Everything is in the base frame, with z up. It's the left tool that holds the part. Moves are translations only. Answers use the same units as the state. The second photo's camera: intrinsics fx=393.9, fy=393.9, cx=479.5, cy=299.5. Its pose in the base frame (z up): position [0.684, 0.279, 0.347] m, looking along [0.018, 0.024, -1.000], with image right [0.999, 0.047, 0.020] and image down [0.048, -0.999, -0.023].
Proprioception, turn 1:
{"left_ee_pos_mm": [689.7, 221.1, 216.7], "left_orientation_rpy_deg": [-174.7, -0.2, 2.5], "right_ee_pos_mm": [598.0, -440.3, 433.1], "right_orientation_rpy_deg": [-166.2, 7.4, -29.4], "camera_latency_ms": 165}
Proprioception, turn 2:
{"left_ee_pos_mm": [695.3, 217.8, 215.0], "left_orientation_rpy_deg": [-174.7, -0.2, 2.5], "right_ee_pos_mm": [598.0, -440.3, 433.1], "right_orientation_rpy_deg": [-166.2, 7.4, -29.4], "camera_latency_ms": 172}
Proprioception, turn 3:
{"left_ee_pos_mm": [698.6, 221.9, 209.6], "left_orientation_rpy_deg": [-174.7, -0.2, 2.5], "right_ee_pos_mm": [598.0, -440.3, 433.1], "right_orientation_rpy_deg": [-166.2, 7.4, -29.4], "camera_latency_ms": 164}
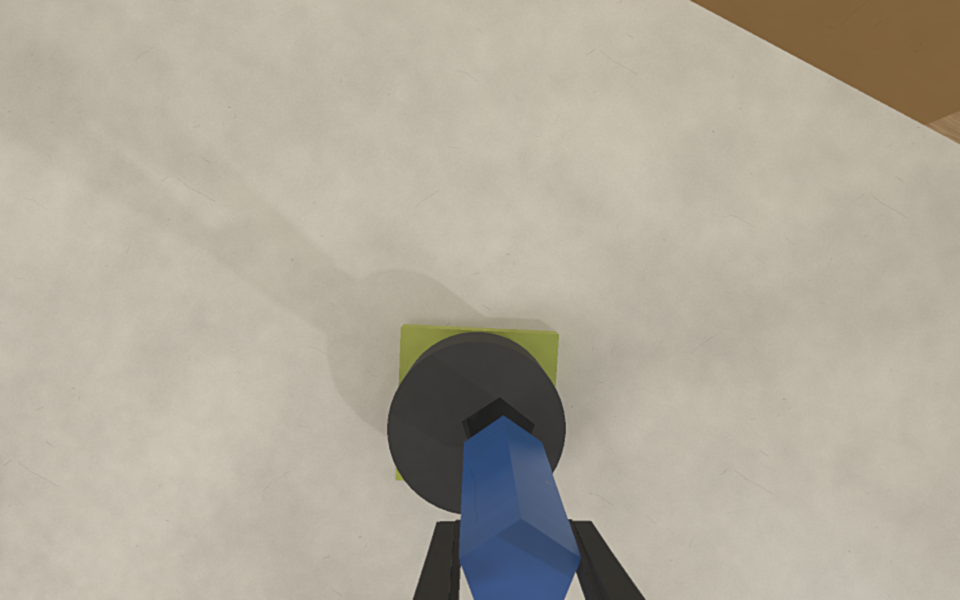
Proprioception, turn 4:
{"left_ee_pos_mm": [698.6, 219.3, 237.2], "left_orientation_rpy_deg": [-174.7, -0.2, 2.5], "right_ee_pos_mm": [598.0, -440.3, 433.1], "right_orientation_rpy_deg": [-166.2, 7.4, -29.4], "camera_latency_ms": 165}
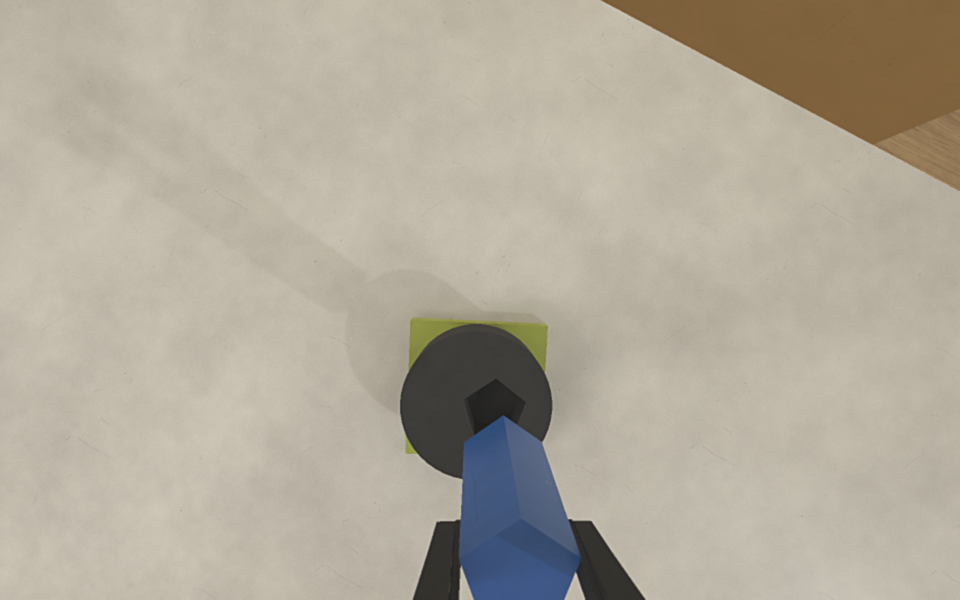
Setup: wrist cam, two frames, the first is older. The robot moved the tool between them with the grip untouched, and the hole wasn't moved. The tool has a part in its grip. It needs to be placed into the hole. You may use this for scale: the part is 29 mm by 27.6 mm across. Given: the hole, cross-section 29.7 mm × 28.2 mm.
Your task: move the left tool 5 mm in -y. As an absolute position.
[698.6, 214.3, 237.2]
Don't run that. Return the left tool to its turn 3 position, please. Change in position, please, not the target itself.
[0.0, 2.6, -27.6]
